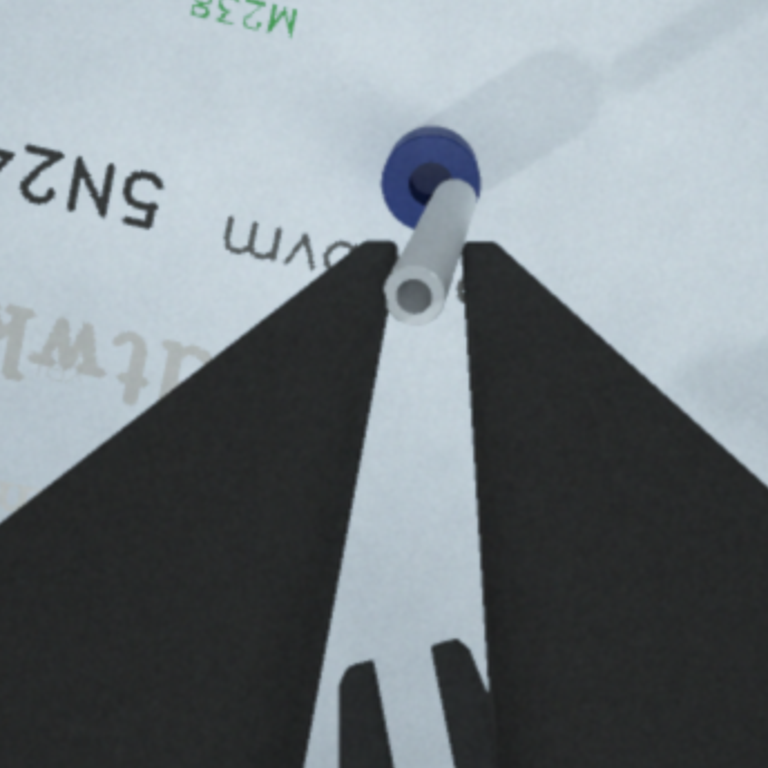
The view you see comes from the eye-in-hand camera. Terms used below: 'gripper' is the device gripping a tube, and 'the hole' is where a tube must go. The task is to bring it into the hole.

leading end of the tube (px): [454, 200]
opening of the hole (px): [431, 184]
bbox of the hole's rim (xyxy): [408, 162, 453, 206]
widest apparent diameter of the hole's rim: 45 px
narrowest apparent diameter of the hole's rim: 44 px
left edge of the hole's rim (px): [408, 184]
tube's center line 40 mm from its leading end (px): [423, 273]
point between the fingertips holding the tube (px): [429, 253]
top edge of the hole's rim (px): [431, 162]

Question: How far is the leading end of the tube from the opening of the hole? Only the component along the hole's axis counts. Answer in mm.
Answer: Can't tell exactly from nearly end-on: roughly 0 to 17 mm. A look from the side would help.
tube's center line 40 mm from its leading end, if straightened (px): [458, 263]
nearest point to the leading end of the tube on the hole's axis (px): [430, 190]
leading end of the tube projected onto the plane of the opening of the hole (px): [454, 194]

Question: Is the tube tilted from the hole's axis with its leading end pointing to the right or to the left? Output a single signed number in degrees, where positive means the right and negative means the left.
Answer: 7

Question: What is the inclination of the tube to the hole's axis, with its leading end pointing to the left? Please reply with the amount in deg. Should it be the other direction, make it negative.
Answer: -7

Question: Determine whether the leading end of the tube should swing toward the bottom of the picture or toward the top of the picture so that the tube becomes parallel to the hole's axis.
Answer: down

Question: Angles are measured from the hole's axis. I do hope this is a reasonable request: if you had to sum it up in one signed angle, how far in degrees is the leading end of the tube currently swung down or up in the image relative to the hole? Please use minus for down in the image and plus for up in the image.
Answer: +2°

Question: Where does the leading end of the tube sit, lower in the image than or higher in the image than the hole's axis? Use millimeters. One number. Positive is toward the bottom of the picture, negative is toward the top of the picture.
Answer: 1.9

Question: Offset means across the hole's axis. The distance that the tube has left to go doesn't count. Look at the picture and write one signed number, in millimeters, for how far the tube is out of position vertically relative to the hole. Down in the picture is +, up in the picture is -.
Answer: +1.9 mm
